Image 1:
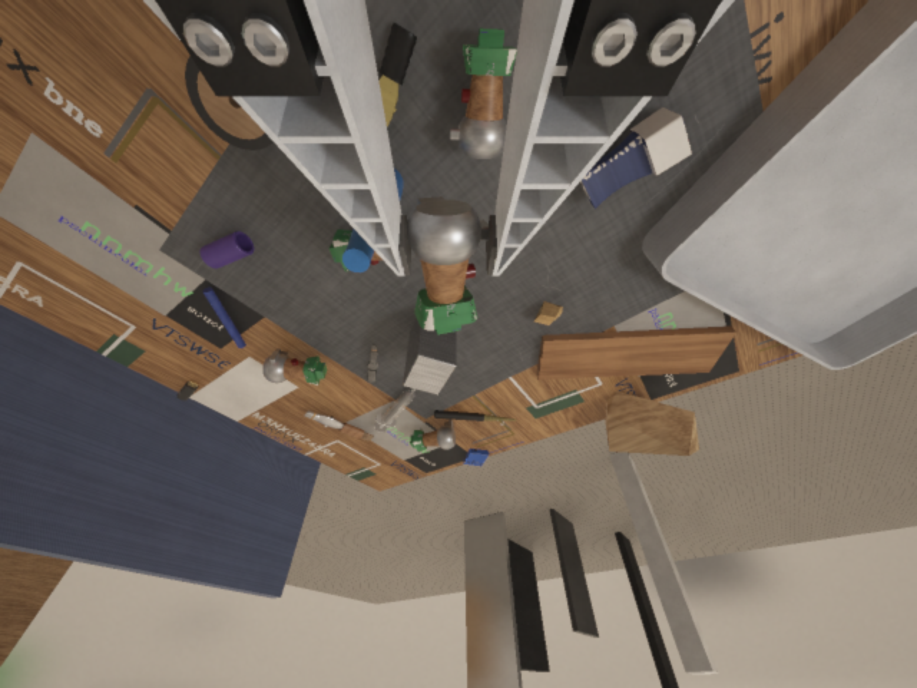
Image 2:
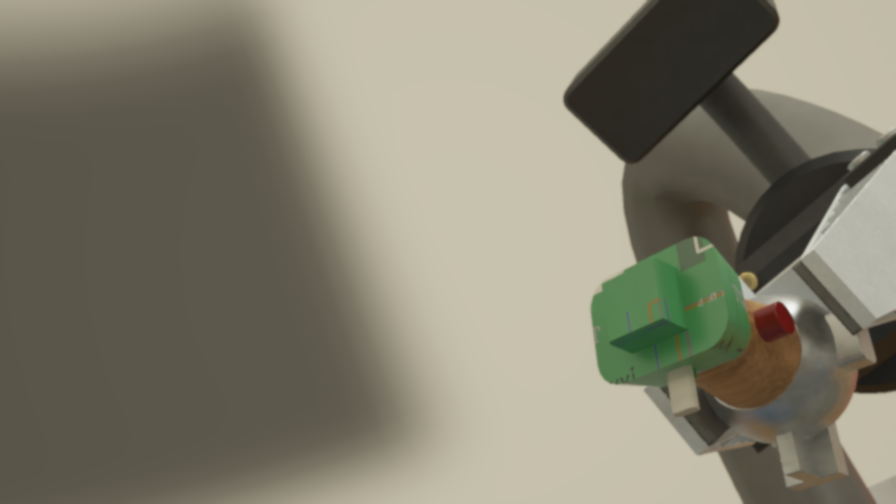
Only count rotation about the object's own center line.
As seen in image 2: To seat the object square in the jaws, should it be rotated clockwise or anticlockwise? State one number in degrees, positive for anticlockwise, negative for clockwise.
18

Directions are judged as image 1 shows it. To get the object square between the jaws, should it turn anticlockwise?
no

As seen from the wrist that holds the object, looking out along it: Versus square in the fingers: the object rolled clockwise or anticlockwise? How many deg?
18 degrees anticlockwise

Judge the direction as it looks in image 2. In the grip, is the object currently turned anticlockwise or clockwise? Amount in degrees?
18 degrees clockwise

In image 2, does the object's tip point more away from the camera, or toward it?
toward
